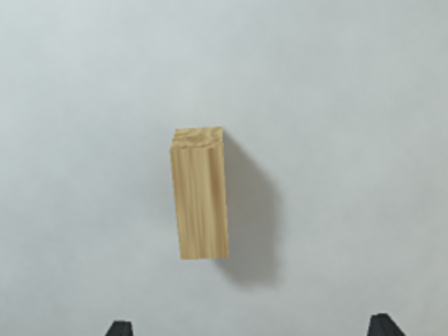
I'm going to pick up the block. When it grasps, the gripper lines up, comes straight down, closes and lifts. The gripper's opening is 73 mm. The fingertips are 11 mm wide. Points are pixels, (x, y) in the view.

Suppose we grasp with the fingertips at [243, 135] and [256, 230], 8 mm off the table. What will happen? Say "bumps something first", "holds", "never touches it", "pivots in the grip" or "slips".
never touches it
